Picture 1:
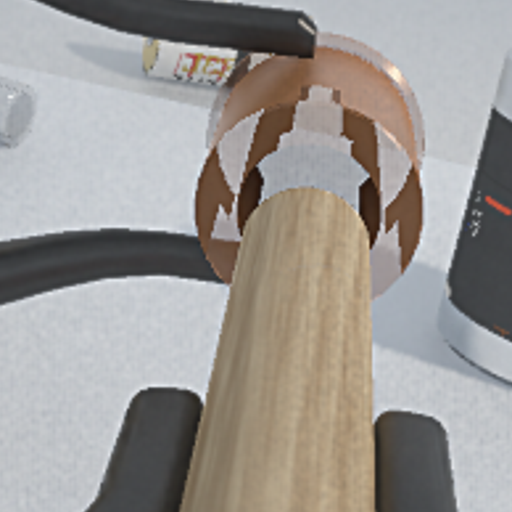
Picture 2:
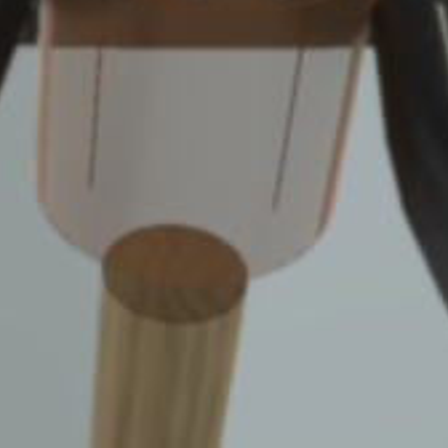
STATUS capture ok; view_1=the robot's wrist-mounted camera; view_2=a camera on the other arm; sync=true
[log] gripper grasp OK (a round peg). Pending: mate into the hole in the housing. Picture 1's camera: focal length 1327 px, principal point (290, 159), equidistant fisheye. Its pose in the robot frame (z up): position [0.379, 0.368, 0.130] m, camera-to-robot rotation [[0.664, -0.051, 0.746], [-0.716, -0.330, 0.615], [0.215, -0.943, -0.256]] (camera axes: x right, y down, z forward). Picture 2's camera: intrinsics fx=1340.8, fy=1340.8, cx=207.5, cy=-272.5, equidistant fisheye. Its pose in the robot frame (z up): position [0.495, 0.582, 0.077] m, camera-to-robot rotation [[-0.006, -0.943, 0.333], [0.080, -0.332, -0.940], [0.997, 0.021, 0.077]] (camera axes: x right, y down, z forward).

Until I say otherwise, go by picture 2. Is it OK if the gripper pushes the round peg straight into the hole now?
Yes. It's lined up and straight, so guide it straight in.
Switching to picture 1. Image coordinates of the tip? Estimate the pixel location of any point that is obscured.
(305, 248)
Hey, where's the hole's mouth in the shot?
(308, 214)
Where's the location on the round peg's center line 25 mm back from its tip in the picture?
(295, 348)
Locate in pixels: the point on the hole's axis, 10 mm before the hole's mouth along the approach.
(305, 245)
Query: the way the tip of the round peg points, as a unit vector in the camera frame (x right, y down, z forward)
[0.05, -0.30, 0.95]
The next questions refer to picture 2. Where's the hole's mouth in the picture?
(184, 184)
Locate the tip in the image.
(175, 272)
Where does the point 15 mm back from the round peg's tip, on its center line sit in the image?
(163, 373)
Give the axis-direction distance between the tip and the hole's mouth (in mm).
11.3
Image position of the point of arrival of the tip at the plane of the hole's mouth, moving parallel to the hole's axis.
(185, 184)
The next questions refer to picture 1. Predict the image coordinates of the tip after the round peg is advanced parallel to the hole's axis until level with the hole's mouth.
(308, 212)
